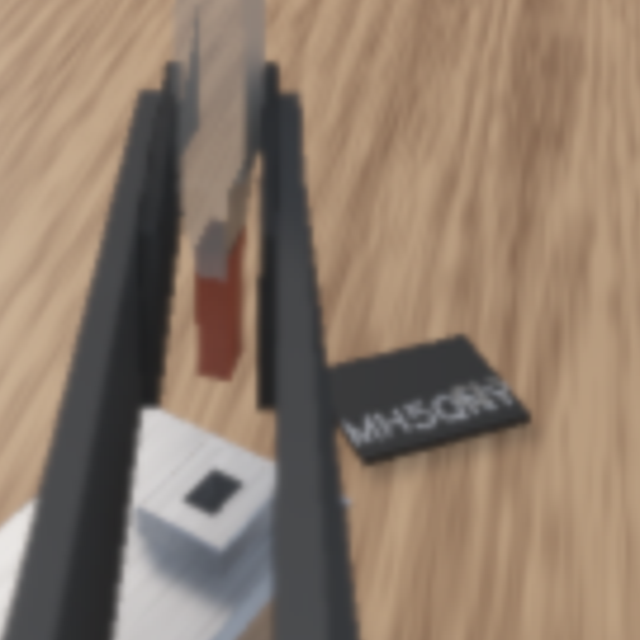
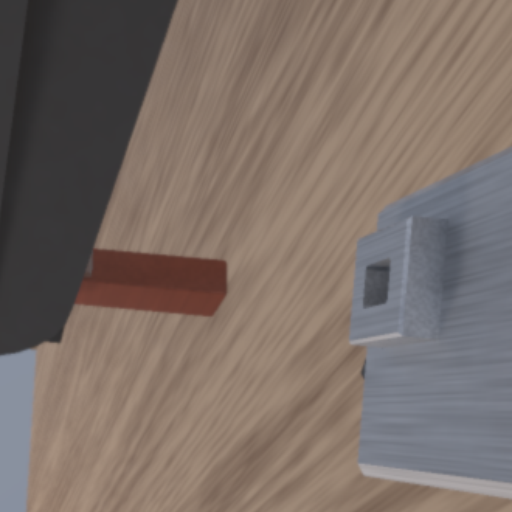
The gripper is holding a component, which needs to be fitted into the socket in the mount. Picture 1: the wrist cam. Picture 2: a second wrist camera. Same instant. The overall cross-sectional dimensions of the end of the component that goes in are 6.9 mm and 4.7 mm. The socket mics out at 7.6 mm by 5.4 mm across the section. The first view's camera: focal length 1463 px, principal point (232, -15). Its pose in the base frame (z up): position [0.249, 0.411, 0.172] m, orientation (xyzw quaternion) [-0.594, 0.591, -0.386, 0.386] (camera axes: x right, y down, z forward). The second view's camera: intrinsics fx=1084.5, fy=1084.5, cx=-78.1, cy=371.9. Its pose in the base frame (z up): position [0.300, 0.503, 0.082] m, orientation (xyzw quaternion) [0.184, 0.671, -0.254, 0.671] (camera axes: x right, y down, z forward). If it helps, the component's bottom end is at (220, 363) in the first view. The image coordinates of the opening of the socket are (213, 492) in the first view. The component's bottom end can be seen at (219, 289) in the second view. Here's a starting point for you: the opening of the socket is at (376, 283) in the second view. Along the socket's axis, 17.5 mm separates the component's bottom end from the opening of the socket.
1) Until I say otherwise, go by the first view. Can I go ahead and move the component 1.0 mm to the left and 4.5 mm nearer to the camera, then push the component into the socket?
No. Roll the component 19.2° clockwise, as seen from its rear end. Then make that move, and guide it straight in.
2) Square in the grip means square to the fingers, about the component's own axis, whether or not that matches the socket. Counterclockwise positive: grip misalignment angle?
-13.2°
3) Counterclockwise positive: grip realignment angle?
+13.2°
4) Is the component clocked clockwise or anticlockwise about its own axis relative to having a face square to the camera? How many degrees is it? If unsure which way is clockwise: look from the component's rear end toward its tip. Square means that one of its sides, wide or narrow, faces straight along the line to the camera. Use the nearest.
Hard to tell from this view: somewhere between 39.0° clockwise and 10.0° clockwise. I'd look again from closer, or from another side.
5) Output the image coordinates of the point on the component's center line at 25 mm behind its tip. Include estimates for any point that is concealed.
(220, 198)
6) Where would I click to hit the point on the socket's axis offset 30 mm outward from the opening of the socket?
(212, 304)
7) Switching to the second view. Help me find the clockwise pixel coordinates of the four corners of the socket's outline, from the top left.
(366, 265), (391, 256), (387, 303), (362, 309)
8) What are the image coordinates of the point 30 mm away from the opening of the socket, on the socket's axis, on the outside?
(125, 260)
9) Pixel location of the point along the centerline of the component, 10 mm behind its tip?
(139, 281)
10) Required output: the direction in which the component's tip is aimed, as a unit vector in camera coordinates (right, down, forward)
[1.00, 0.09, -0.03]
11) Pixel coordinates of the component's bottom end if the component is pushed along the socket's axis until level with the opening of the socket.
(361, 302)
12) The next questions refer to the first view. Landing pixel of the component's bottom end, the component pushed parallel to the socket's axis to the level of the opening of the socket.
(220, 468)
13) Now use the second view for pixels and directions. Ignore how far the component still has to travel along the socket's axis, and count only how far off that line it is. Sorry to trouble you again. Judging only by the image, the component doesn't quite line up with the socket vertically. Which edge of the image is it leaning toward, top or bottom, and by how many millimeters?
Bottom, 2.4 mm
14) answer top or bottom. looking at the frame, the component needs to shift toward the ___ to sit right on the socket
top
